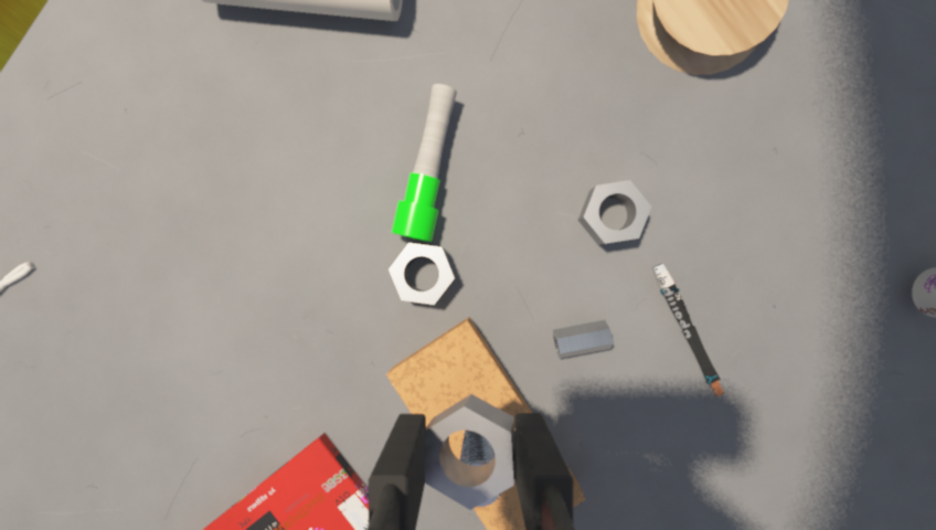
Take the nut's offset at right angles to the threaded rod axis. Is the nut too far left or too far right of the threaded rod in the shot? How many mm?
Left, 2.6 mm
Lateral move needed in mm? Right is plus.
2.6 mm
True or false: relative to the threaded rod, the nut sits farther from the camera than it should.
False
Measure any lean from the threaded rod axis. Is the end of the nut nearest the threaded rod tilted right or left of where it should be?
right
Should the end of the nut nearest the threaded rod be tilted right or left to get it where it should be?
left
